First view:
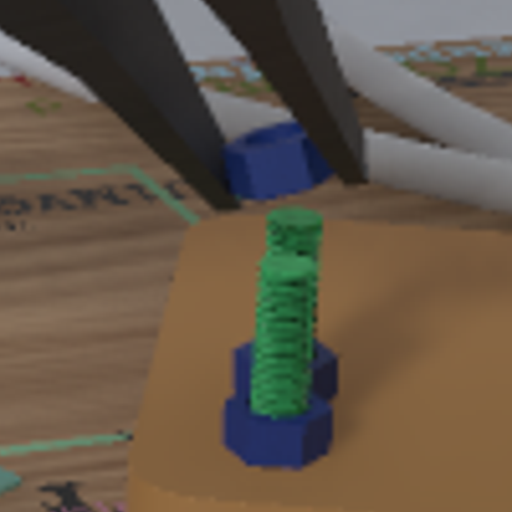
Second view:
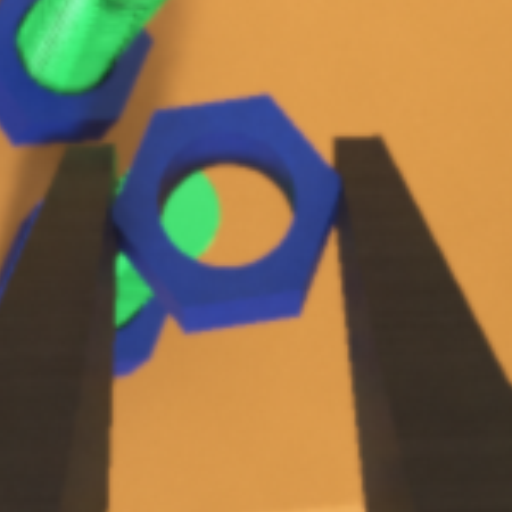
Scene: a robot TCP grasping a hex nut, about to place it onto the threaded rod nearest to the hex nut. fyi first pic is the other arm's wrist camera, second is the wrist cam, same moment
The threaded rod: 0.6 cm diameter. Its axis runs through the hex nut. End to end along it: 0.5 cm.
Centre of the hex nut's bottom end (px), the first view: [288, 184]
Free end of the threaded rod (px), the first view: [287, 262]
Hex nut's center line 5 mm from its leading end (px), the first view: [275, 135]
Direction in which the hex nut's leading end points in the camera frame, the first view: [0.27, 0.93, 0.25]
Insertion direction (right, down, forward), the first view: [-0.03, 0.93, 0.36]
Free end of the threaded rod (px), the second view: [169, 207]
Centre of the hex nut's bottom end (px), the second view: [227, 229]
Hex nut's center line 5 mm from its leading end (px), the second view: [226, 198]
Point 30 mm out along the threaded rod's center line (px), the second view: [369, 16]
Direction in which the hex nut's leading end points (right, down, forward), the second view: [0.02, 0.48, 0.88]
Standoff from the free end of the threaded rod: 9.5 mm
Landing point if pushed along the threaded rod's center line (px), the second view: [172, 277]
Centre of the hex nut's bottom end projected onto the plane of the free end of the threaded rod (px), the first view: [282, 275]

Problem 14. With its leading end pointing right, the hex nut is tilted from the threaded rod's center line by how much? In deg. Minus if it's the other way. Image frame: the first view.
18

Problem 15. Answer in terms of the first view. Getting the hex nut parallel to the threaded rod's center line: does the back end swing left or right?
Right

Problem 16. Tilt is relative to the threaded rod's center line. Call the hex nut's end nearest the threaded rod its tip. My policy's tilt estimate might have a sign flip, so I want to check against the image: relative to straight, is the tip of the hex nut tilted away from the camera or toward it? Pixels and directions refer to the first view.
The tip is tilted toward the camera.

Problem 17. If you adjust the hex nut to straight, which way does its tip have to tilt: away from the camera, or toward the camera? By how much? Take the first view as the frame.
Away from the camera, 4 degrees

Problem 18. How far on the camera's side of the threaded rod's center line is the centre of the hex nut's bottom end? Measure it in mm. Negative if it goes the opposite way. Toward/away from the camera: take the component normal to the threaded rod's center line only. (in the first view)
3.7

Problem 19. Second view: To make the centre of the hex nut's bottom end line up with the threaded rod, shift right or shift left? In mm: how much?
Left, 0.2 mm
